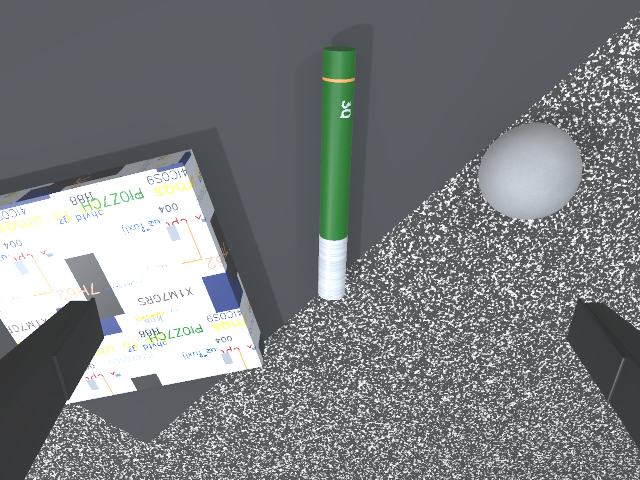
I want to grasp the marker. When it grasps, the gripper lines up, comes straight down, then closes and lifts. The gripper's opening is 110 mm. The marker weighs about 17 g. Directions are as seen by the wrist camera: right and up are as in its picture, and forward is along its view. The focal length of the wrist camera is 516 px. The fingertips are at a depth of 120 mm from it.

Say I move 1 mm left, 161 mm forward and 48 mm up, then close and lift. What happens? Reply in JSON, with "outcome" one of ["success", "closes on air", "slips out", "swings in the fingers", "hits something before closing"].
{"outcome": "success"}
